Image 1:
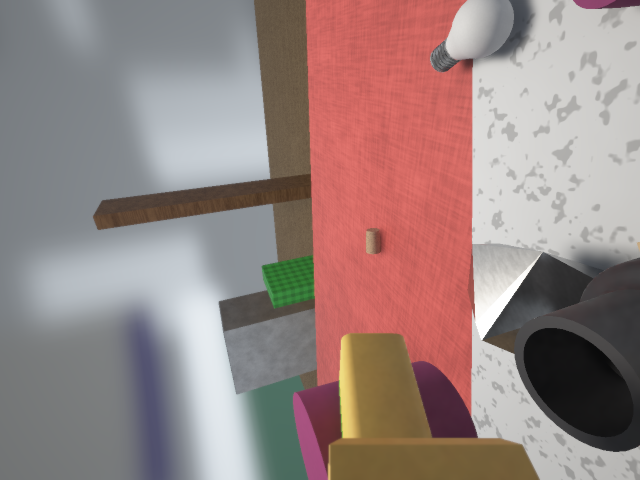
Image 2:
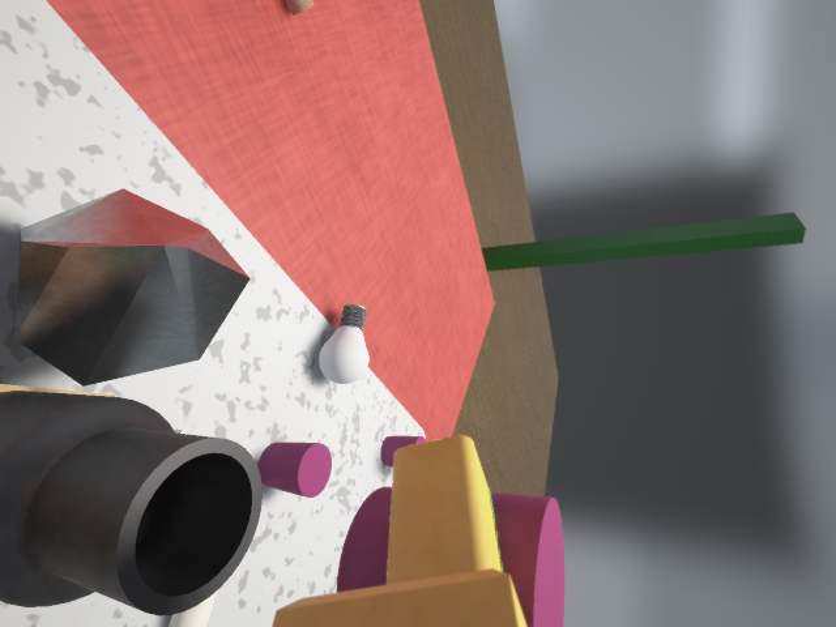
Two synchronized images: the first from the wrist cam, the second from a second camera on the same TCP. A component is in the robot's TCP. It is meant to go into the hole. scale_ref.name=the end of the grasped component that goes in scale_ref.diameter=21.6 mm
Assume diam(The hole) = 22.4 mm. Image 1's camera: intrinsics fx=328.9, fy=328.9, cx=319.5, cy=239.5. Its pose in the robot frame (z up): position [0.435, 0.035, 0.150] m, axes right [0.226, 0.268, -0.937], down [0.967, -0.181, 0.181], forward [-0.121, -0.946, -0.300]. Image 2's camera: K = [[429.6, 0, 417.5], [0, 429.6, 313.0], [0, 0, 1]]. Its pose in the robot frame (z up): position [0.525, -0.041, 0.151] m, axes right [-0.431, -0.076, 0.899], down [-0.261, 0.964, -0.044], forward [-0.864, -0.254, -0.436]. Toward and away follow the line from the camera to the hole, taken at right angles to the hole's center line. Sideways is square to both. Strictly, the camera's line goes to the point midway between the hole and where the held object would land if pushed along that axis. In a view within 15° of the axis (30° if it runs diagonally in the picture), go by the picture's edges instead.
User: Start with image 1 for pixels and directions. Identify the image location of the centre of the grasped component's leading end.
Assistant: (439, 414)
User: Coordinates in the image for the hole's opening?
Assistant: (570, 379)
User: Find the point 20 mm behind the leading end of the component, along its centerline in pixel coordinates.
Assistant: (340, 455)
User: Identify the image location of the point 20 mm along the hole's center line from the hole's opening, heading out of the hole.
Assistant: (498, 410)
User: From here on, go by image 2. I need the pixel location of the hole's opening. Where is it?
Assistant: (201, 520)
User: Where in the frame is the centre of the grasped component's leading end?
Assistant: (376, 557)
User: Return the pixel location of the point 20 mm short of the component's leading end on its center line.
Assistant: (512, 589)
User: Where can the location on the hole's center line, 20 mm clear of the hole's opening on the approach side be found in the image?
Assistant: (290, 542)
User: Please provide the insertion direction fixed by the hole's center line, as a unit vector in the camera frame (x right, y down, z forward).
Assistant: [-0.90, 0.04, 0.44]
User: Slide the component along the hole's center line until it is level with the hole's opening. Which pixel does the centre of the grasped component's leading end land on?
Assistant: (219, 520)
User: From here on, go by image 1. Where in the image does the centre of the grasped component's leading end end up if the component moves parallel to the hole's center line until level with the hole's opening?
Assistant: (566, 362)
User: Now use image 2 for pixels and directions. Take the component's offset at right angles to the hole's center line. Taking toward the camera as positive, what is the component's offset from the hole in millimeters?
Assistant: -3.8 mm
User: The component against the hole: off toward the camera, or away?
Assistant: away
